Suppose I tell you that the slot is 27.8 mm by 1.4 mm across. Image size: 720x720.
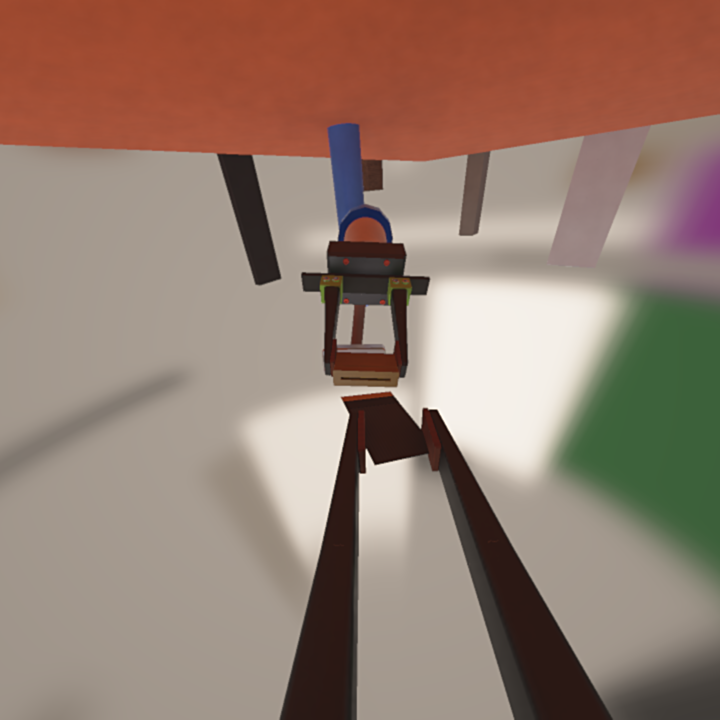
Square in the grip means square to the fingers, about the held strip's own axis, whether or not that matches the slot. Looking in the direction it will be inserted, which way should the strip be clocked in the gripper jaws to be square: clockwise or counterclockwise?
Counterclockwise
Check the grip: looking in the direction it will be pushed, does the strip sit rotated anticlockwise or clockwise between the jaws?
It sits rotated clockwise between the jaws.
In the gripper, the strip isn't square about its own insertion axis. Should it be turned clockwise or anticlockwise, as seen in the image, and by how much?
anticlockwise, 11°
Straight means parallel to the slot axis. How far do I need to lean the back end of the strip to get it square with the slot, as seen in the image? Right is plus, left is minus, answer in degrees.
-20°
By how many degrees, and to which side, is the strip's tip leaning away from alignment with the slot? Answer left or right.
20 degrees, left
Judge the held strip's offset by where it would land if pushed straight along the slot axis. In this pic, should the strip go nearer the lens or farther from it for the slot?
Farther
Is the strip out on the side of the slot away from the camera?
No
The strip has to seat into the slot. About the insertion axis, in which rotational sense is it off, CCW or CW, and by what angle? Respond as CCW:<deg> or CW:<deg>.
CW:5
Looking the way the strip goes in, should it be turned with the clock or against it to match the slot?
Against it
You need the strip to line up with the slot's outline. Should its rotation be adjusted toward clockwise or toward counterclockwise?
It should be adjusted toward counterclockwise.
